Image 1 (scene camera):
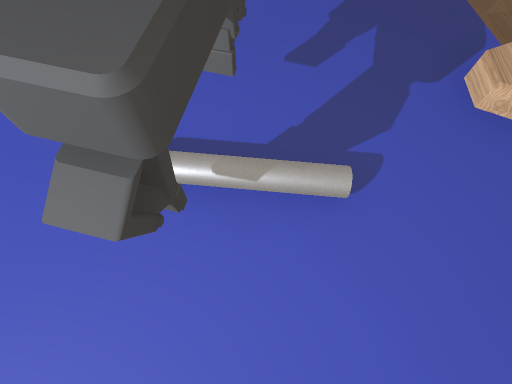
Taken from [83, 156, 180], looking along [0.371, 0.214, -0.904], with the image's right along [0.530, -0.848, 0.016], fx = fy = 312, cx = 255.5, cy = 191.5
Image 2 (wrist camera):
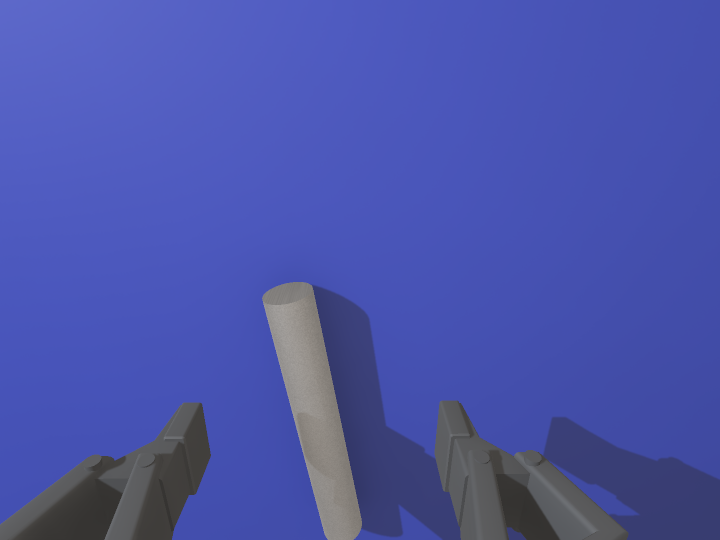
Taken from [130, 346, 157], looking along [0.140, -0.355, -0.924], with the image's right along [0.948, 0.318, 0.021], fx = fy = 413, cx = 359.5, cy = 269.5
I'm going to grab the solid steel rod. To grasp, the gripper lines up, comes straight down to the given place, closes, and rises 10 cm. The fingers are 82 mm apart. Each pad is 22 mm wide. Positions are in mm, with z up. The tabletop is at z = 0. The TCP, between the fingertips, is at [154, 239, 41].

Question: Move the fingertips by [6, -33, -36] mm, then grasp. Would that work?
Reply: Yes.

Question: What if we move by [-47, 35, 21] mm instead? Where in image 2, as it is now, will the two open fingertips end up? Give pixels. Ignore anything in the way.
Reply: [28, 347] and [340, 345]
